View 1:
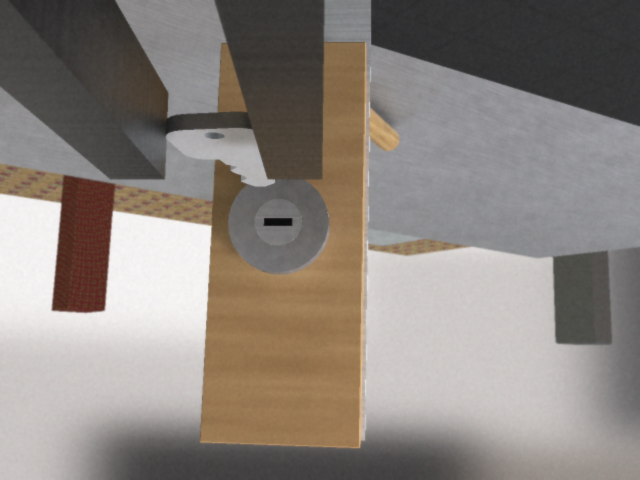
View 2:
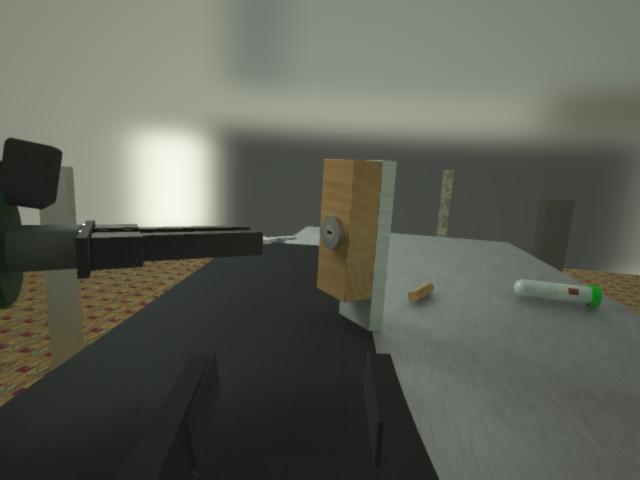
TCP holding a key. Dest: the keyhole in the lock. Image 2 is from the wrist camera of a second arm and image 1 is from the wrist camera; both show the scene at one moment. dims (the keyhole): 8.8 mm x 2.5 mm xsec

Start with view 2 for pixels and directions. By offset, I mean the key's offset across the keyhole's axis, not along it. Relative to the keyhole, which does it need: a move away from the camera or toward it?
toward
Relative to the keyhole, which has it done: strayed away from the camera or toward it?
away
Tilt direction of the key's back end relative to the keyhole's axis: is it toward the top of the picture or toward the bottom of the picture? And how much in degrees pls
1 degree down
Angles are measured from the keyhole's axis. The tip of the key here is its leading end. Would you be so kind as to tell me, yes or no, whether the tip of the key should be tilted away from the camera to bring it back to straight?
No
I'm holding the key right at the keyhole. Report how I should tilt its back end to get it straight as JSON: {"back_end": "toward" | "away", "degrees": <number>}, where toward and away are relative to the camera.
{"back_end": "away", "degrees": 3}
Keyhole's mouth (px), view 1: (278, 222)
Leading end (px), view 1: (260, 182)
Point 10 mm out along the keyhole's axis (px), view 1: (273, 215)
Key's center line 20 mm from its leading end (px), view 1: (241, 160)
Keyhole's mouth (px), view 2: (329, 232)
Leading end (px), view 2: (295, 237)
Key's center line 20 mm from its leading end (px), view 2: (275, 239)
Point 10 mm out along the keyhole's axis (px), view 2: (320, 232)
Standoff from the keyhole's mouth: 35 mm
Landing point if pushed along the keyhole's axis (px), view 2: (329, 236)
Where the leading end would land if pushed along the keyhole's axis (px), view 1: (278, 211)
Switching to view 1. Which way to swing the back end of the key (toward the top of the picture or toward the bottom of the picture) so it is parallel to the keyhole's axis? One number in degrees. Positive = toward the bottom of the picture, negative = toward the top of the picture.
0
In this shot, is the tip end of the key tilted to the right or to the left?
It's tilted to the right.
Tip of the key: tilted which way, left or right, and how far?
3° to the right
